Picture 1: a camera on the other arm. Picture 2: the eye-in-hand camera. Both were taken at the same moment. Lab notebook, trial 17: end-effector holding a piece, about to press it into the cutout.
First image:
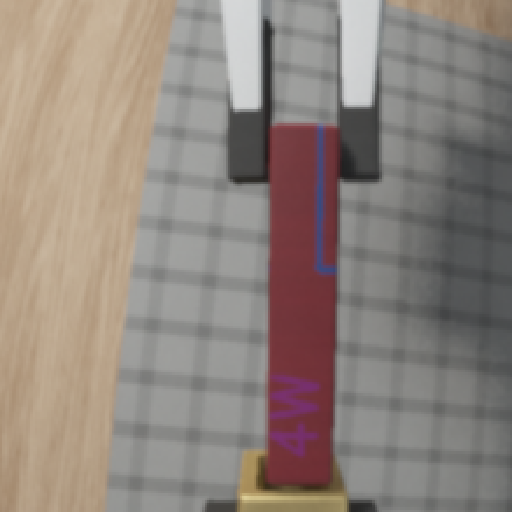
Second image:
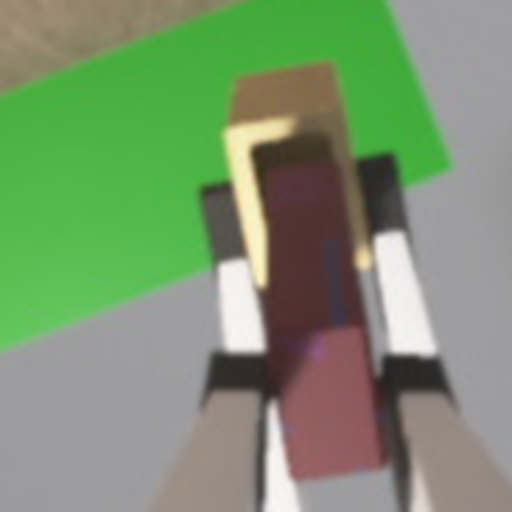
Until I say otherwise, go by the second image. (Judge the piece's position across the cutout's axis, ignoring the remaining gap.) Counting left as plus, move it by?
2.0 mm
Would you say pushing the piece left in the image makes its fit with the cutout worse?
No
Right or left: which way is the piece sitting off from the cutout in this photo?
right
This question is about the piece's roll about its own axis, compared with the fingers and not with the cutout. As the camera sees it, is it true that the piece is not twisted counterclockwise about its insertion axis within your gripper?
No
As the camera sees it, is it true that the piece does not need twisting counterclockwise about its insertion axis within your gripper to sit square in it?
Yes
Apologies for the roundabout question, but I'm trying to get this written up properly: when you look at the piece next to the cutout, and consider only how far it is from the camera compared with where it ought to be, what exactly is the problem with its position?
It's too far from the camera
